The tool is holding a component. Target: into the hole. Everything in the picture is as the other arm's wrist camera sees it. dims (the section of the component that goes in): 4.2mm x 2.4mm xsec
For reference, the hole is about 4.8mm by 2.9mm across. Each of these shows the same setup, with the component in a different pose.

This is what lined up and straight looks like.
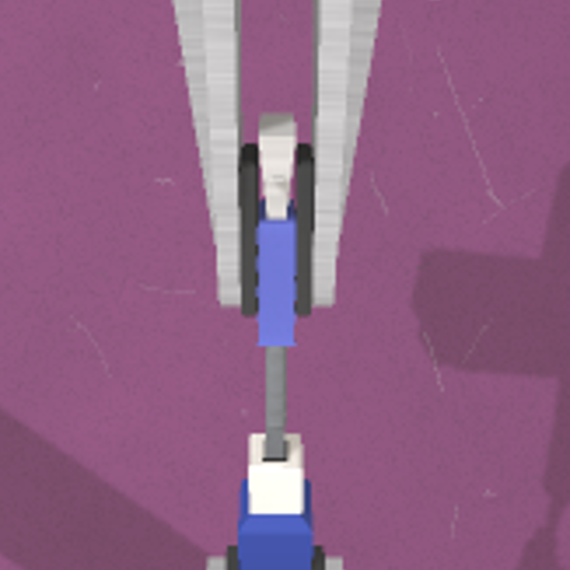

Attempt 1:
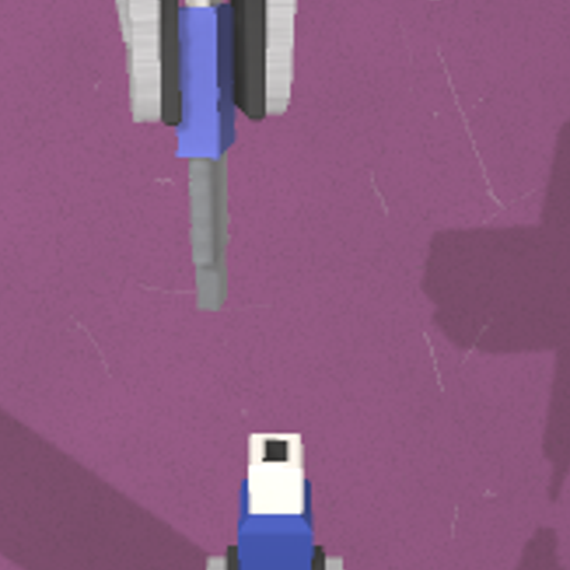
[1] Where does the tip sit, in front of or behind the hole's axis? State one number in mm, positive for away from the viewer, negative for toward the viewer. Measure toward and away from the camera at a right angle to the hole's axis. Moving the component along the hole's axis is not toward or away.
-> -6.4

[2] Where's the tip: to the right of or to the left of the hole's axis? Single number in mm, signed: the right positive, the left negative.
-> -7.1

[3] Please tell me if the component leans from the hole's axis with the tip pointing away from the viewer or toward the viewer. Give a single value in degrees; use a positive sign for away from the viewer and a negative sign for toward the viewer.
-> -2

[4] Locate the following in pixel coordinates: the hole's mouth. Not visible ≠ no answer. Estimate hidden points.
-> (275, 450)

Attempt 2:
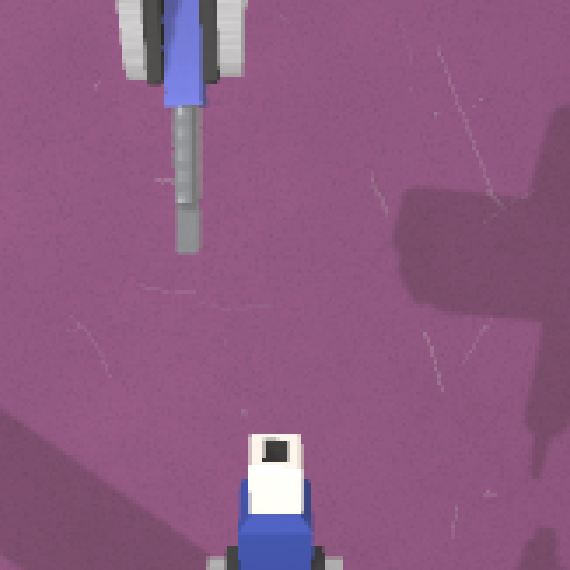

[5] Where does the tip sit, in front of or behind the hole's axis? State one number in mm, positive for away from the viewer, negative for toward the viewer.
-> 4.6

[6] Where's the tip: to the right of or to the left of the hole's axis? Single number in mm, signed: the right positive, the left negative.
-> -10.0

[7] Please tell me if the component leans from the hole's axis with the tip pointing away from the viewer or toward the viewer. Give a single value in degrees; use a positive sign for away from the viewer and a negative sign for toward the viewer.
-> -11

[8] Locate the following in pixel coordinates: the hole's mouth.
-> (275, 450)

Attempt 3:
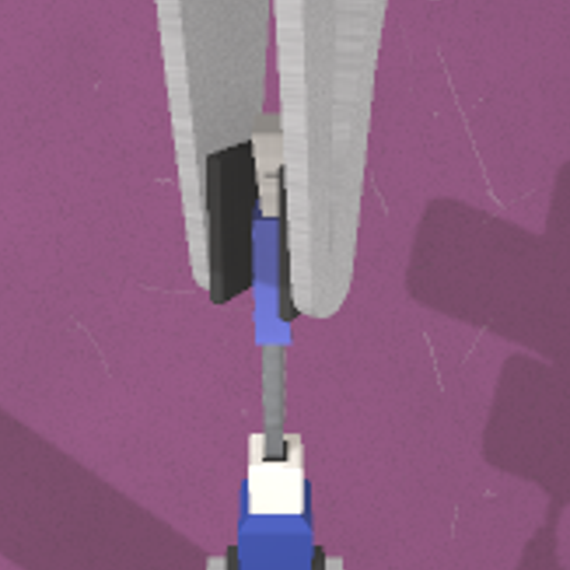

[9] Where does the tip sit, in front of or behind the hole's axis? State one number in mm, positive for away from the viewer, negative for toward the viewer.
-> 0.2

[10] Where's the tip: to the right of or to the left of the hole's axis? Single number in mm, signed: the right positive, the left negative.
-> -0.2

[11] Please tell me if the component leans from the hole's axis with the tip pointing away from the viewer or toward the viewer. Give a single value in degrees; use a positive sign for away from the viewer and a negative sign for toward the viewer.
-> 0

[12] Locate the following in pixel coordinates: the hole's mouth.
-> (275, 450)

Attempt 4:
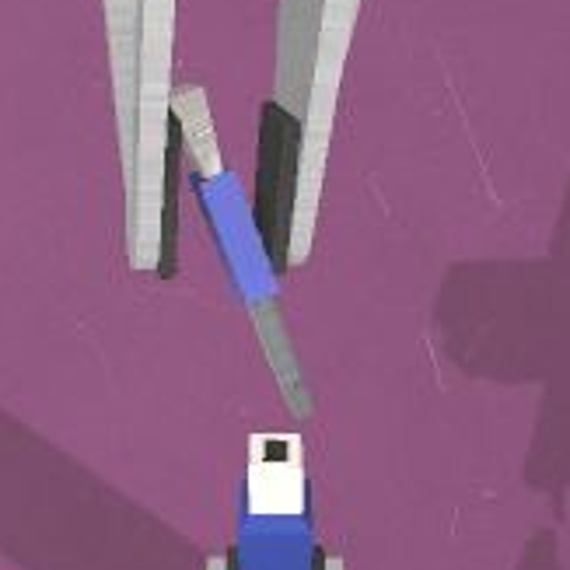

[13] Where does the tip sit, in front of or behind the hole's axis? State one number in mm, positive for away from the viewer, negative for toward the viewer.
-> -0.2

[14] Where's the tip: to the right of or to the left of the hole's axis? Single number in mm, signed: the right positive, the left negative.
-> 3.1

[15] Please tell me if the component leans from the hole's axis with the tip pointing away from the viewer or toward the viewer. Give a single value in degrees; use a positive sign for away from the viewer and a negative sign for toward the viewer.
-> -2

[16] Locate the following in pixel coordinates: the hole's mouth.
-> (275, 450)

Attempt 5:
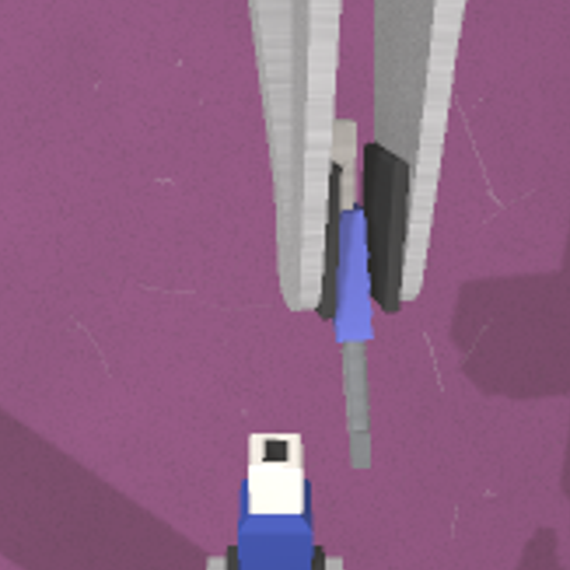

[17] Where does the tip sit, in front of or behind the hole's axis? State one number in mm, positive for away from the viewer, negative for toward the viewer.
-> -2.7

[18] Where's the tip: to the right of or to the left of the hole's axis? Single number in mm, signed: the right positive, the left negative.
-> 10.8

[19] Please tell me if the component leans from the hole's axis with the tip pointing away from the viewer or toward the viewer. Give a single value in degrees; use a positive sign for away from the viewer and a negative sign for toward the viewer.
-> -9

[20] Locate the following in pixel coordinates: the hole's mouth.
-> (275, 450)

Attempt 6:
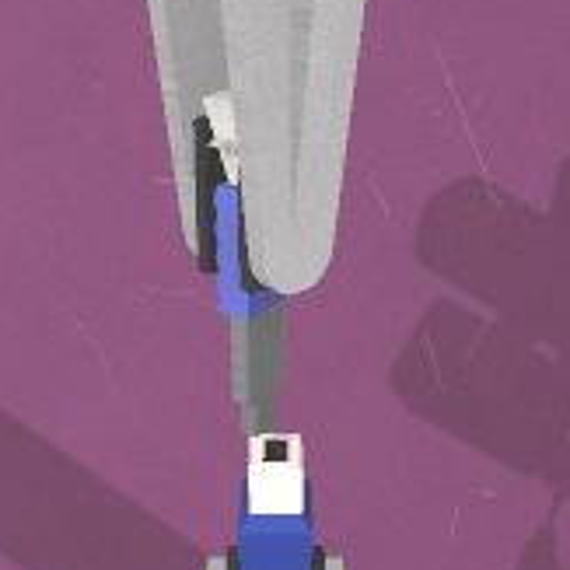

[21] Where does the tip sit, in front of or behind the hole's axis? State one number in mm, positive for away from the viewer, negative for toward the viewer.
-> -1.9

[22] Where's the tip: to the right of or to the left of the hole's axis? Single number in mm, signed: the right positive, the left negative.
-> -2.0

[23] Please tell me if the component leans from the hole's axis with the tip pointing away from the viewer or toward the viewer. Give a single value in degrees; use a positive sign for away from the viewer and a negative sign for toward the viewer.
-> 2

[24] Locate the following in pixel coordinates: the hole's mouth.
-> (275, 450)

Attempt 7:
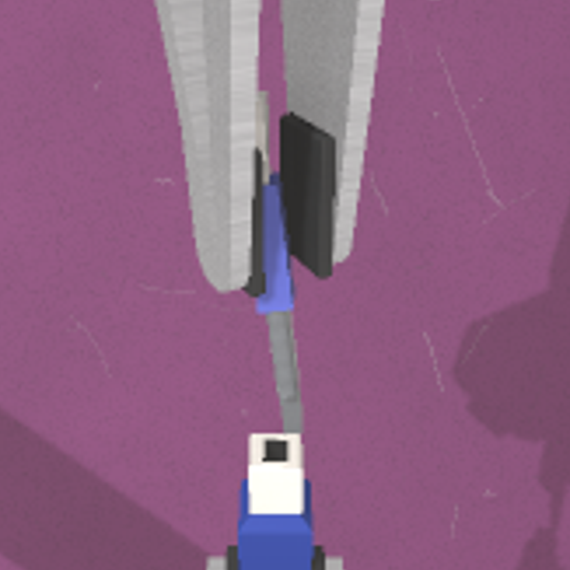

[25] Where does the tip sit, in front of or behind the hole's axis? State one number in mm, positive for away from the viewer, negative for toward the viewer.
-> 1.3

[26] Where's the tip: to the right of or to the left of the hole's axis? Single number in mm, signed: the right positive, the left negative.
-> 2.3

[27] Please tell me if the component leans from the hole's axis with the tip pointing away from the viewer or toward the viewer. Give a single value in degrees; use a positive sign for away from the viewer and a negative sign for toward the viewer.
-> -6

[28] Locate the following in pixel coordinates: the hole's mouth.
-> (275, 450)
